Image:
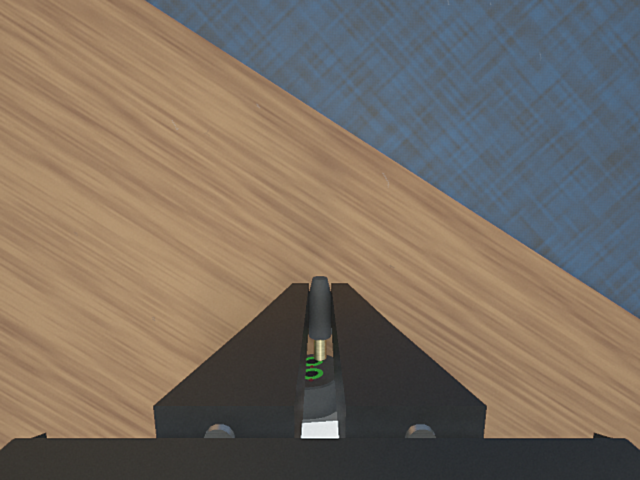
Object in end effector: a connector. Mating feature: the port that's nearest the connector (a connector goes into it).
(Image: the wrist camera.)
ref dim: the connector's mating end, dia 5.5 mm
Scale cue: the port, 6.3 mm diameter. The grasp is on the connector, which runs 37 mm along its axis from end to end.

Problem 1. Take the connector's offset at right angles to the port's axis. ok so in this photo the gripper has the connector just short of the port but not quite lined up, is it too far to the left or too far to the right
too far to the right
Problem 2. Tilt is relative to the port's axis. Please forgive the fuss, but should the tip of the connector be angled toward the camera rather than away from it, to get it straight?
Yes
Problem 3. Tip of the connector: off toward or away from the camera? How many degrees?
Away, 7°
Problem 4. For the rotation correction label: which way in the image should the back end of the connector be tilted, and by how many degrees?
Left, 4°
